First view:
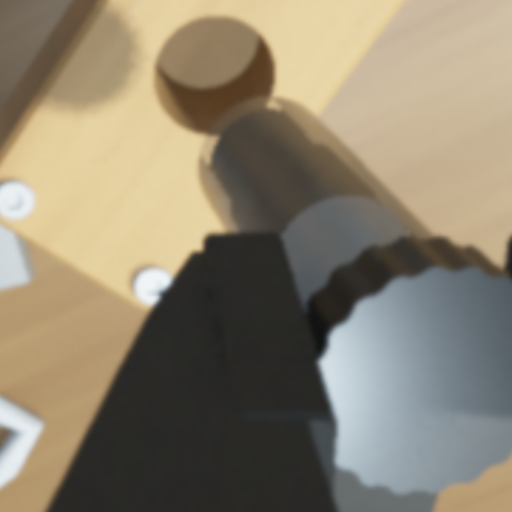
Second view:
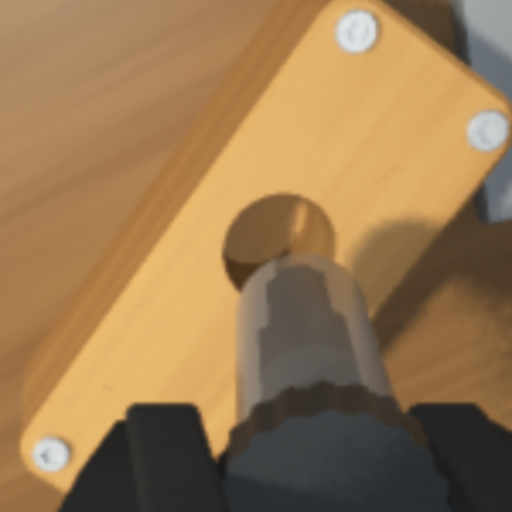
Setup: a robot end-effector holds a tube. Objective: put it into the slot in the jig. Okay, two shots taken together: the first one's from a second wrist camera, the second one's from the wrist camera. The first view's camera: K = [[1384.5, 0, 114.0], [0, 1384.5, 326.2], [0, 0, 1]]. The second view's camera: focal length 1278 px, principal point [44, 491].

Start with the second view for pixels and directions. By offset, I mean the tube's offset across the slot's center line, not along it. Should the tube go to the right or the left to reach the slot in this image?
The right
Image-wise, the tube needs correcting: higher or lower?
Lower
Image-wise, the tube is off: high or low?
High
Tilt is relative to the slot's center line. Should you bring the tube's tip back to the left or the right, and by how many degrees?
The left, 8°
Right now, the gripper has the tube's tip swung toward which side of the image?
Right
